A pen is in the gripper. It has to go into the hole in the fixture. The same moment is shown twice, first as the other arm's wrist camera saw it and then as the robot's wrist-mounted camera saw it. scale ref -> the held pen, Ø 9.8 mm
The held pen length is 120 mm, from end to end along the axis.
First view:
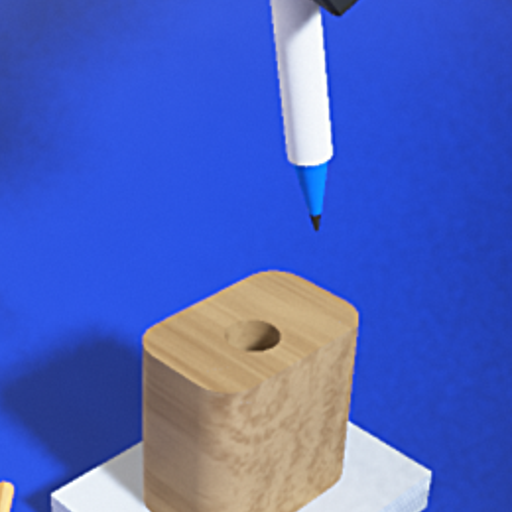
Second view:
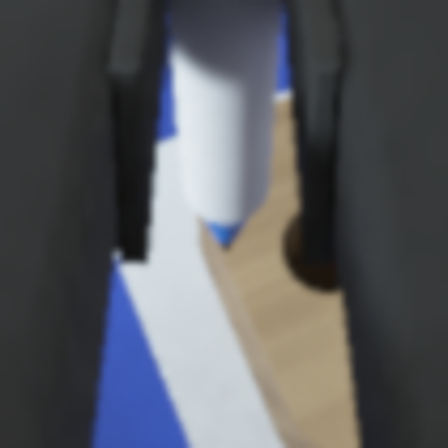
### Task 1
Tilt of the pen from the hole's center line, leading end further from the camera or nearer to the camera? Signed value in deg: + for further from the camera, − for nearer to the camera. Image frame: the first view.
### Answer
4

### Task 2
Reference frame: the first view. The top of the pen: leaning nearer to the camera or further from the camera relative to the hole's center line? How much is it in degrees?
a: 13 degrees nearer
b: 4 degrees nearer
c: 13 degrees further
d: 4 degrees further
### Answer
b

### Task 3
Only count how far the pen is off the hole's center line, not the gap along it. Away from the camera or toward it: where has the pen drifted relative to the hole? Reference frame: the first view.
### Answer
Toward it

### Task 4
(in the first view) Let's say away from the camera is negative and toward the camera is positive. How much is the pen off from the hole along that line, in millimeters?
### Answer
+11 mm

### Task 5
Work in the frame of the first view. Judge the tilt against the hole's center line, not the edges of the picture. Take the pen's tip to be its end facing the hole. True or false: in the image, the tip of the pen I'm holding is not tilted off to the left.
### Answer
True

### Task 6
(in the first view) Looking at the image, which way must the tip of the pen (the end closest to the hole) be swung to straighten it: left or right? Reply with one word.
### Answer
left

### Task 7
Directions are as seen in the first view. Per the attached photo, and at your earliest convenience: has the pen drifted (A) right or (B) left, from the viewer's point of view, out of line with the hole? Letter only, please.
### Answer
A

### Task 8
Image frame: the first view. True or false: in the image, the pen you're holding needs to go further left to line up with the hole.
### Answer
True
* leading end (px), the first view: (316, 230)
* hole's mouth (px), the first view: (252, 335)
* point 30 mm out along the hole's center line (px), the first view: (257, 233)
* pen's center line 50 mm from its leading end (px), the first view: (297, 29)
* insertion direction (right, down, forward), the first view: [-0.02, 0.86, 0.51]
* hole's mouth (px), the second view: (327, 247)
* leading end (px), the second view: (226, 247)
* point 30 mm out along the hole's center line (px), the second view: (344, 202)
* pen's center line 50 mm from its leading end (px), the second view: (226, 53)
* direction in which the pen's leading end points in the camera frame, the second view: [0.00, 0.53, 0.85]
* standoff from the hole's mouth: 0.038 m
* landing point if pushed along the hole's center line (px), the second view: (224, 297)
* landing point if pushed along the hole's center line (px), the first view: (306, 364)

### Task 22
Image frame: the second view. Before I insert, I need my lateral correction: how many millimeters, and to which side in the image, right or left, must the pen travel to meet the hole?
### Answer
16 mm, right
